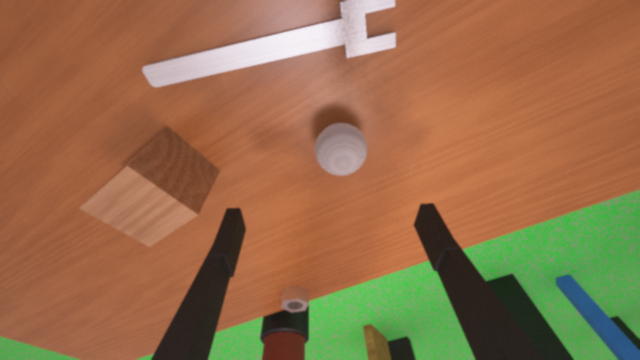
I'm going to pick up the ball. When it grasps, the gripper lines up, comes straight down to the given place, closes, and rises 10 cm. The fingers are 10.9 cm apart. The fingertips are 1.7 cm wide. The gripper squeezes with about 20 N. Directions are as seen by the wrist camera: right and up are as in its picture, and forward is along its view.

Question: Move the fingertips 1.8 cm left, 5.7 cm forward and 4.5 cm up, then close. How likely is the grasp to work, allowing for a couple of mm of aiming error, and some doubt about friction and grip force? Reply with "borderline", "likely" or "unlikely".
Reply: likely

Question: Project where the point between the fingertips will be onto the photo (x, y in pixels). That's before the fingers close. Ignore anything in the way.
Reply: (306, 154)

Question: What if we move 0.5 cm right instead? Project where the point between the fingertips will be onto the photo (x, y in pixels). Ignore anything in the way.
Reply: (338, 216)

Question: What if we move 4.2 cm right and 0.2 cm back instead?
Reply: (398, 217)
